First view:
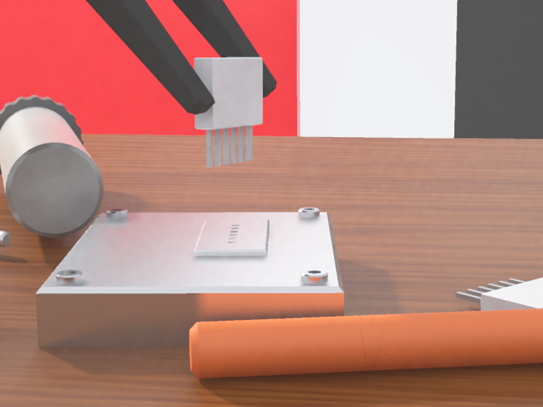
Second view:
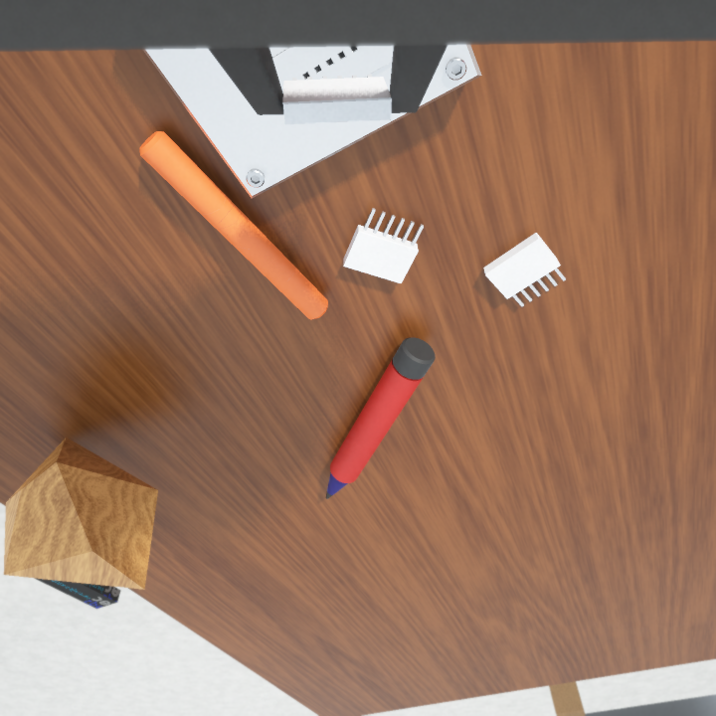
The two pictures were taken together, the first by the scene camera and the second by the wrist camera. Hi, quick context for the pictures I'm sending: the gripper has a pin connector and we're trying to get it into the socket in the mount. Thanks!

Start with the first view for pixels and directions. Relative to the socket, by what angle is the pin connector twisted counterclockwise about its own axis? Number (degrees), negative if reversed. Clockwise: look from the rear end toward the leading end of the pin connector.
-27.2
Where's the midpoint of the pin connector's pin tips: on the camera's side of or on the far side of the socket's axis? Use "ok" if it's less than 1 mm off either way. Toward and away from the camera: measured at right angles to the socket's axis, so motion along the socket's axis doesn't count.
ok
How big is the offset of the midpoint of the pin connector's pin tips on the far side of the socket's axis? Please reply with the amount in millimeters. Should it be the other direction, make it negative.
-0.7
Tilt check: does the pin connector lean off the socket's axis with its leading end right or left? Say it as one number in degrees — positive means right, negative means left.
-0.3
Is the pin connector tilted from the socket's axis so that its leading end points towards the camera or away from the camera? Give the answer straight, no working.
towards
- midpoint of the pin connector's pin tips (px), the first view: x=230, y=163
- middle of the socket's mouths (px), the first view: x=233, y=233
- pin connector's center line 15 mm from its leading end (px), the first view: x=229, y=95
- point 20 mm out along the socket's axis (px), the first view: x=232, y=144
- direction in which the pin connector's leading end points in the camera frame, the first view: [0.00, 0.99, 0.12]
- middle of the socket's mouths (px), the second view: x=335, y=58
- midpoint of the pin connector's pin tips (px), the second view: x=332, y=78
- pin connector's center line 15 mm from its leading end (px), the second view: x=335, y=98
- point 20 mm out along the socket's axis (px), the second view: x=336, y=84
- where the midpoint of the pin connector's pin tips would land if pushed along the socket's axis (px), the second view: x=332, y=58
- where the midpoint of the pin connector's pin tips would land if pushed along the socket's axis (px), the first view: x=231, y=234
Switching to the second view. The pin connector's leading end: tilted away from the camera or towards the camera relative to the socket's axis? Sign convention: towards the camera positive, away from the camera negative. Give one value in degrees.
-1.7
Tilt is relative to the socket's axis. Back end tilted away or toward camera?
toward
